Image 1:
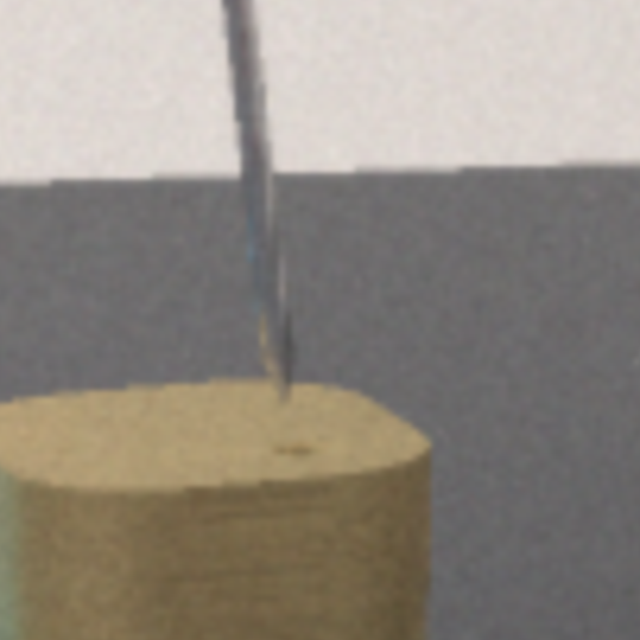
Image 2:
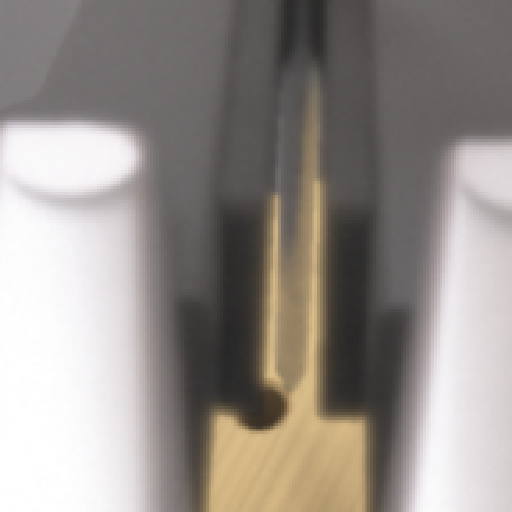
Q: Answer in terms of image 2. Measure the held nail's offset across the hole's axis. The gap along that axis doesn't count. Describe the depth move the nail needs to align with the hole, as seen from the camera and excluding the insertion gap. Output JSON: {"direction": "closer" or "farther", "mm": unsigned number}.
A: {"direction": "farther", "mm": 1.1}
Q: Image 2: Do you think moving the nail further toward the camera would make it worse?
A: Yes
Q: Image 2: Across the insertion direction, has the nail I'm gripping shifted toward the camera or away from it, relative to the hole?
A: It has shifted toward the camera.
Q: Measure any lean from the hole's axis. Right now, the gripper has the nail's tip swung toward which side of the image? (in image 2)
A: Left
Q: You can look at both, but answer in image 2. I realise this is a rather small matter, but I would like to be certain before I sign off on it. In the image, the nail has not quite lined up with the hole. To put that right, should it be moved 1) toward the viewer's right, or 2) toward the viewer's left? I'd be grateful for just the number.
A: 2
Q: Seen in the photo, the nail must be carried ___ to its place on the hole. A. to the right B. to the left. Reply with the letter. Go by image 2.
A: B
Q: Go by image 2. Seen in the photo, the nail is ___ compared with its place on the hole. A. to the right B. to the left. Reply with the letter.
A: A
